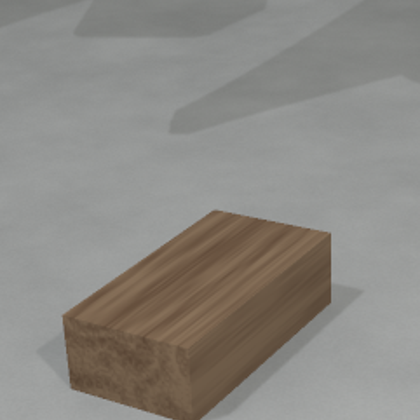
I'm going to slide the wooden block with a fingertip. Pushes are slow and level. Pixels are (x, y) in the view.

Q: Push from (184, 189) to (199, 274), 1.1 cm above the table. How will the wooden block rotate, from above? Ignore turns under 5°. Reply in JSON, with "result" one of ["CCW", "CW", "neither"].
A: {"result": "CW"}
